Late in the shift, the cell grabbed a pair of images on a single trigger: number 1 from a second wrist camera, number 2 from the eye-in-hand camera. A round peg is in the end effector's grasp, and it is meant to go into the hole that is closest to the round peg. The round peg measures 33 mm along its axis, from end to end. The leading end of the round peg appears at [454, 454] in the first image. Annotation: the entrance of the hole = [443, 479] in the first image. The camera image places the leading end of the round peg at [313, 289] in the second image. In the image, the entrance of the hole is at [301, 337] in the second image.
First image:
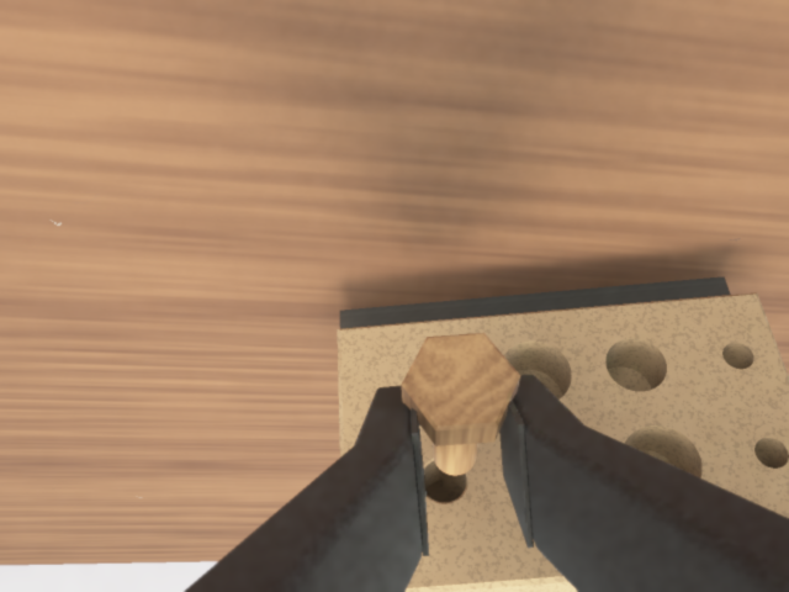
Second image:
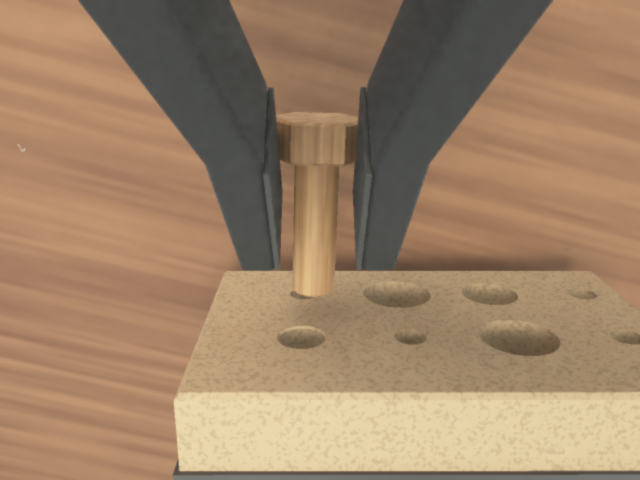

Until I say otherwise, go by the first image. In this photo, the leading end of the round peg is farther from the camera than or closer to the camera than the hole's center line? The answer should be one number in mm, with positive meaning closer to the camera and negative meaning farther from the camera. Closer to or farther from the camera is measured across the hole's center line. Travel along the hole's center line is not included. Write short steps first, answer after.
The first image: tip at [454, 454], hole at [443, 479]
The second image: tip at [313, 289], hole at [301, 337]
Let g be the gap along the axis, d the offset away from the first image's camera, and s the offset to the right in the first image
s ≈ 2.1 mm
In the first image it looks 4.4 mm out along the axis: 0.31 g + 0.95 d - 0.02 s = 4.4
In the second image it looks 9.1 mm out along the axis: 0.89 g + 0.46 d - 0.05 s = 9.1
Solving: g = 9.5 mm, d = 1.6 mm
So: -1.6
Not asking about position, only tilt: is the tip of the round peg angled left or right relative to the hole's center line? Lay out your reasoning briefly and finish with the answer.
Tip at [454, 454]
30 mm back along its center line: [460, 386]
If it were straight, that would be at [454, 386]
The difference has a component of 5.5 px right
At about 6.56 px/mm, that's 5.5 / 6.56 = 0.8 mm
Its tail end leans asin(0.8 / 30) = 2° that way, so its tip points left
So: left
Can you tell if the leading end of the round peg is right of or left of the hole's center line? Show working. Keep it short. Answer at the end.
Tip at [454, 454], hole at [443, 479]
Gap along the axis ≈ 9.5 mm
Pushed straight in, it lands at [454, 471]
Its miss has a component of 10.9 px right
Scale that way ≈ 5.08 px/mm
Offset = 10.9 / 5.08 = 2.1 mm
So: right
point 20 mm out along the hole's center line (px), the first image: [442, 442]
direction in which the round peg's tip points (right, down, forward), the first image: [0.04, 0.53, 0.85]
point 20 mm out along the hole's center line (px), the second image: [300, 240]
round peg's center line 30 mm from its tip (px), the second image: [317, 133]
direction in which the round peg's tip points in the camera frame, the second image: [-0.03, 0.95, 0.32]
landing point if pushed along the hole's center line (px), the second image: [313, 333]
